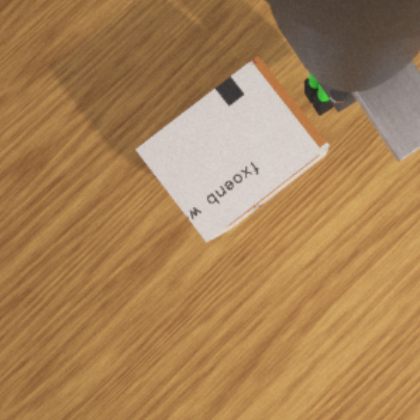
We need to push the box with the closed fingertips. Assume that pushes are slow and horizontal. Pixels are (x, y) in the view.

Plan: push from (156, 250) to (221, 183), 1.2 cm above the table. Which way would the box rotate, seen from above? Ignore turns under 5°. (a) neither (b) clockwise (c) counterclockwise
a
